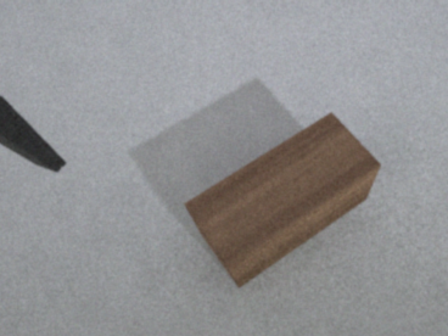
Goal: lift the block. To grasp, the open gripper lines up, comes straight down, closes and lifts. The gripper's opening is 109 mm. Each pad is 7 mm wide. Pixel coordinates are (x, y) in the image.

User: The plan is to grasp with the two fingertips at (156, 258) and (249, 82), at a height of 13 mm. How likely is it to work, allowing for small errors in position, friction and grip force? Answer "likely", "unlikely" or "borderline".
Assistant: unlikely
